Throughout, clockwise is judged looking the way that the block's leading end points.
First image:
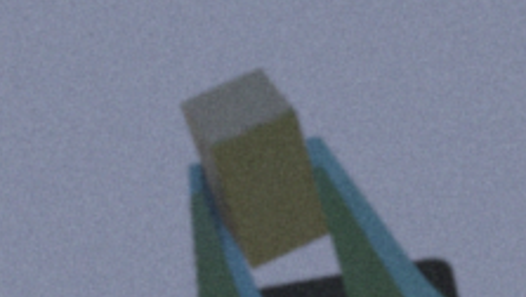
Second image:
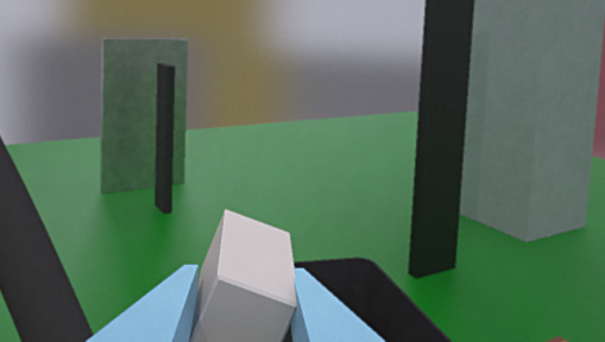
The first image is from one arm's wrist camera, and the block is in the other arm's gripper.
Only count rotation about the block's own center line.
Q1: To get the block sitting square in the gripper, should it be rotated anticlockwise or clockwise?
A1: Anticlockwise
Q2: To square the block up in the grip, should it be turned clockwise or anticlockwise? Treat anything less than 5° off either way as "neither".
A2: Anticlockwise
